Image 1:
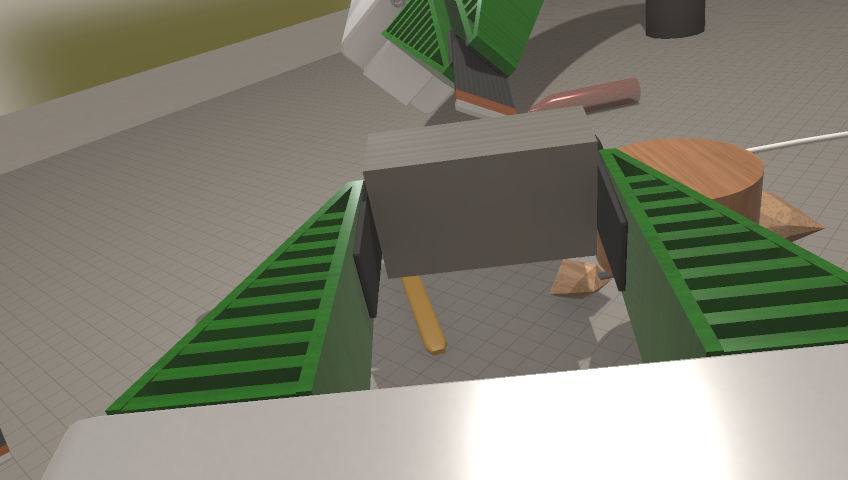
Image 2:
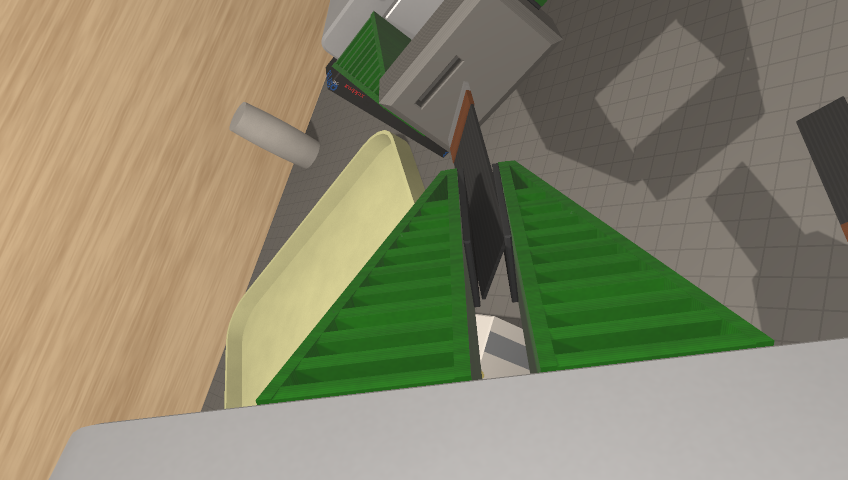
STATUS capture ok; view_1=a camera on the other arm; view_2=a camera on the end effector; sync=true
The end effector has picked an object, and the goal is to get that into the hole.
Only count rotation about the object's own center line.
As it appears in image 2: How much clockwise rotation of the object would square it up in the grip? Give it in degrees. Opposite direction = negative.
-21.4
